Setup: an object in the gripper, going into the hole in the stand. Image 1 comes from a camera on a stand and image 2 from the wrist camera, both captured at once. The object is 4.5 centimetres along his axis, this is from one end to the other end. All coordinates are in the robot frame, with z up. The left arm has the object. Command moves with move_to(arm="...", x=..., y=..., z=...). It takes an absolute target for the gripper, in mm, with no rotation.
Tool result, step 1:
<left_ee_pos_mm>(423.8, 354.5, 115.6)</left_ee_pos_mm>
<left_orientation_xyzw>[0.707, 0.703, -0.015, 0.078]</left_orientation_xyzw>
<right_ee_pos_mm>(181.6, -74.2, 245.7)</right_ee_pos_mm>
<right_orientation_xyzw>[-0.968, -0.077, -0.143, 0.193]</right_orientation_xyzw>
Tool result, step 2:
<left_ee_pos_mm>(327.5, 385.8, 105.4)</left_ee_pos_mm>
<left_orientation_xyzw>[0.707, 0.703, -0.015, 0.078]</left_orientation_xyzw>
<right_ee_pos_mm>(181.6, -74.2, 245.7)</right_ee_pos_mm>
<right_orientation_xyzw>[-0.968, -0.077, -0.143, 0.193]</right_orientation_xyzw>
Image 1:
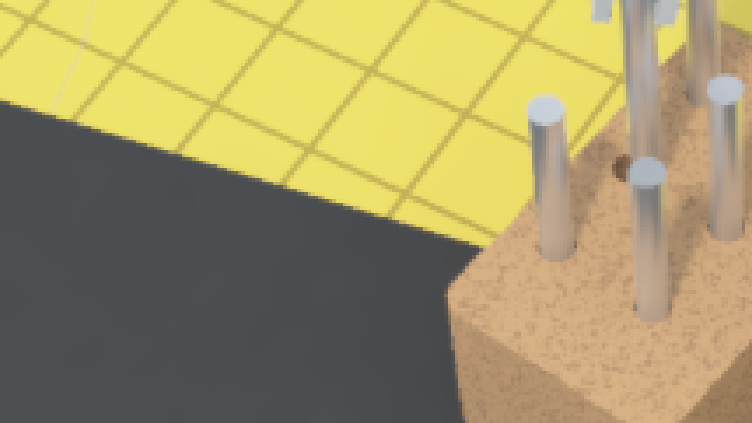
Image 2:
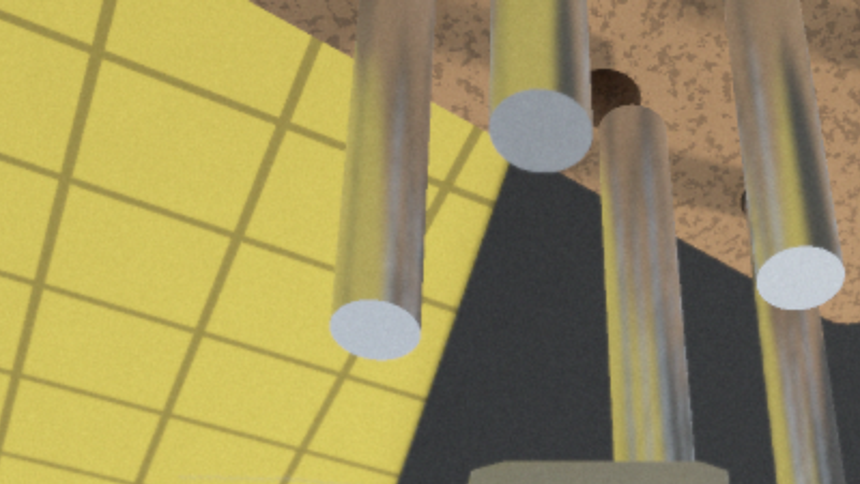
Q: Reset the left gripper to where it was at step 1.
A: move_to(arm="left", x=423.8, y=354.5, z=115.6)
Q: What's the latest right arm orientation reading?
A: [-0.968, -0.077, -0.143, 0.193]
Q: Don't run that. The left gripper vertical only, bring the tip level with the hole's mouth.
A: move_to(arm="left", x=327.5, y=385.8, z=98.9)
